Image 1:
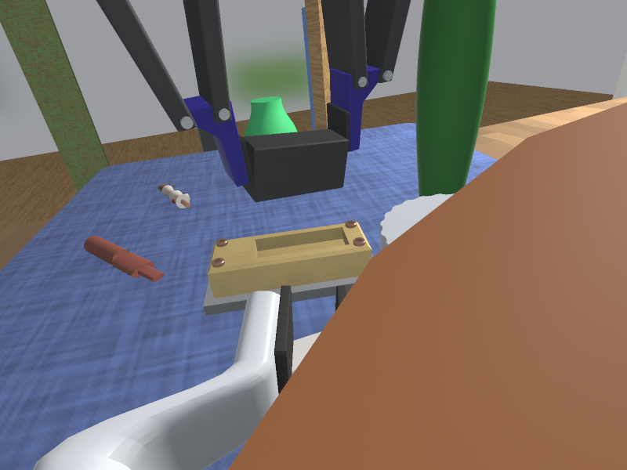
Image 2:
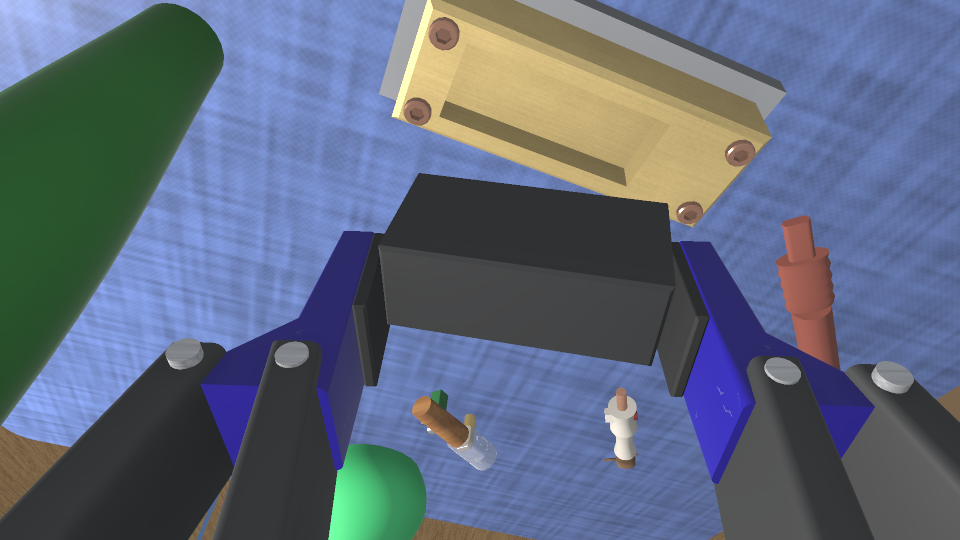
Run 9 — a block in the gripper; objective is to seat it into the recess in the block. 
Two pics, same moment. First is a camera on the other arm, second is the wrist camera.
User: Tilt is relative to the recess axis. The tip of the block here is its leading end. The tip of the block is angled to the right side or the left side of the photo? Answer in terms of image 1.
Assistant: It is angled to the left side.
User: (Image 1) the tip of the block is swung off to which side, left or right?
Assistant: left
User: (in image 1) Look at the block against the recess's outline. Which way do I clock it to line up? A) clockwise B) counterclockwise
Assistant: A
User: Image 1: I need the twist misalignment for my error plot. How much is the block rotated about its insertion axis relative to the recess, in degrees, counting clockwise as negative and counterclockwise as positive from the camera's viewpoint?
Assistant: 20°
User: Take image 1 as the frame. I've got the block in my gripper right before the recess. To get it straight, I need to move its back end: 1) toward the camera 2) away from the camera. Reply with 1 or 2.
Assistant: 2
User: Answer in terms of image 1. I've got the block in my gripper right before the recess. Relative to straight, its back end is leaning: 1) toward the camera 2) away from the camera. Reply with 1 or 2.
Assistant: 1
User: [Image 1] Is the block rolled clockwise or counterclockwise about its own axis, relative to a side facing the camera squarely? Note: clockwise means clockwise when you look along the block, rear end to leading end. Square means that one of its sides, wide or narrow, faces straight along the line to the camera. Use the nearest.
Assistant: counterclockwise
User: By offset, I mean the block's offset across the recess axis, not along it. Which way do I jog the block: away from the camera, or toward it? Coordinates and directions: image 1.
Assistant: toward
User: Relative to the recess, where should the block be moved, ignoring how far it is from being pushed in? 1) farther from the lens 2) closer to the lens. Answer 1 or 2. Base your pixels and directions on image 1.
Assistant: 2
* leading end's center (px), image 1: x=293, y=187
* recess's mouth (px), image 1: x=300, y=241
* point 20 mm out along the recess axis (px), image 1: x=296, y=209
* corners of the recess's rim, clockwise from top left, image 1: x=255, y=239, x=342, y=227, x=349, y=244, x=254, y=258
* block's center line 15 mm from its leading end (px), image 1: x=295, y=161
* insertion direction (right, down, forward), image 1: [0.09, 0.87, 0.49]
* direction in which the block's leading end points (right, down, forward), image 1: [-0.07, 0.84, 0.53]
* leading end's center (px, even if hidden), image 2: x=536, y=224
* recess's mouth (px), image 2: x=553, y=120
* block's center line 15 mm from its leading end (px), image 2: x=526, y=267
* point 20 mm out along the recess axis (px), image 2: x=554, y=170
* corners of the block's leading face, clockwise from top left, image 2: x=423, y=174, x=663, y=204, x=645, y=273, x=425, y=242
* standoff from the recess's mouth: 29 mm
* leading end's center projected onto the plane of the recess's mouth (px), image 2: x=537, y=147
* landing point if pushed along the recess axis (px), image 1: x=299, y=234
